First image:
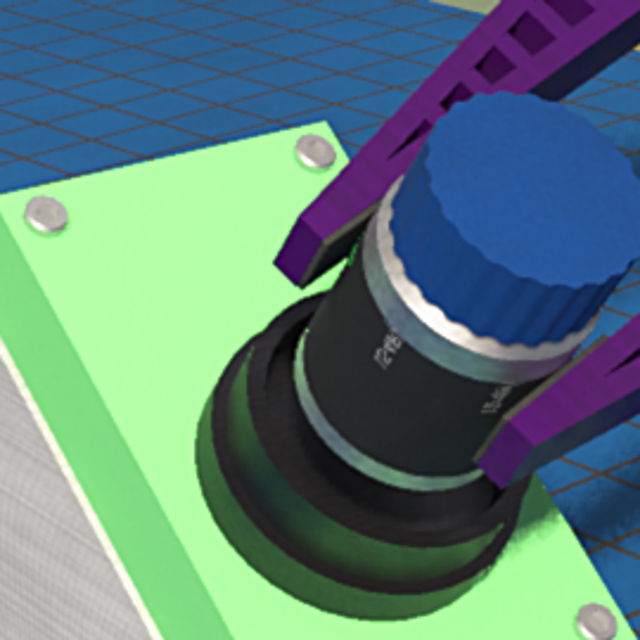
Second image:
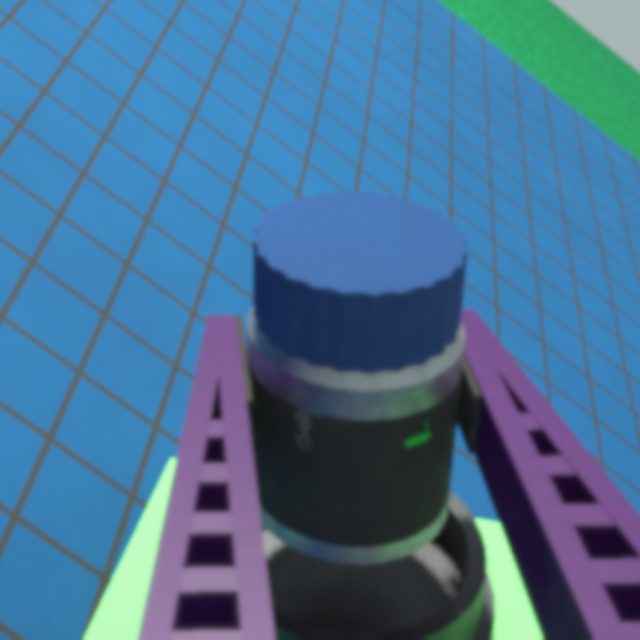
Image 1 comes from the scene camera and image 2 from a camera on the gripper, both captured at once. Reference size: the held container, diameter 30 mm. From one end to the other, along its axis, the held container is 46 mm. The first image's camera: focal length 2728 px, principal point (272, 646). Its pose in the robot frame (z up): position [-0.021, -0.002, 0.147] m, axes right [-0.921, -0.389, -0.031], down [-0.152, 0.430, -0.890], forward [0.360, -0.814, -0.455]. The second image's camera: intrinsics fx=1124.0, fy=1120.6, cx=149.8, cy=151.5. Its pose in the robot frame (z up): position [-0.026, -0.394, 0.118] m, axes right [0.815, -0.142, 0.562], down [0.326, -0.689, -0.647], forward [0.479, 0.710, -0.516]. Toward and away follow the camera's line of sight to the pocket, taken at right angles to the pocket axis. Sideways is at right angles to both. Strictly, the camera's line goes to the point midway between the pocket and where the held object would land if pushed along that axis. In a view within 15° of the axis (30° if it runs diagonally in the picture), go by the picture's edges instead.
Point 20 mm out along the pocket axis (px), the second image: (352, 432)
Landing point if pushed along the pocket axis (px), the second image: (344, 527)
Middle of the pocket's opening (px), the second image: (346, 537)
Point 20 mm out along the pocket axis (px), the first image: (450, 328)

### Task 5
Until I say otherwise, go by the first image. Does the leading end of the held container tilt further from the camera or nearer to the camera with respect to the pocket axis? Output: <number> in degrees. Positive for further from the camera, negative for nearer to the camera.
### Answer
0
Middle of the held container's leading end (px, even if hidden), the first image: (397, 400)

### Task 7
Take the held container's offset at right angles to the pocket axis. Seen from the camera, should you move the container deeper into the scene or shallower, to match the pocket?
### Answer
Deeper

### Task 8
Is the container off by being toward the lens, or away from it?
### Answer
Toward the lens, 2 mm.
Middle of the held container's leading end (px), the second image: (345, 500)
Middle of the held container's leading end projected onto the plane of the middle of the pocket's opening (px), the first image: (383, 422)
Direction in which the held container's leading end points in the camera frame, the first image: [-0.33, 0.47, 0.82]
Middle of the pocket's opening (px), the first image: (393, 414)
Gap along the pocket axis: 0.005 m
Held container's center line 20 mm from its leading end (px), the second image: (350, 392)

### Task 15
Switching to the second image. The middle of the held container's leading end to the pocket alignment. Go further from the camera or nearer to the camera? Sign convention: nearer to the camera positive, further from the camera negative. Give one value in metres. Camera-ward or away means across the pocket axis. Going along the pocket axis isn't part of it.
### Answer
0.002

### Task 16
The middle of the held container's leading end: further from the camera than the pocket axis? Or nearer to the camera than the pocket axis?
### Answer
Further
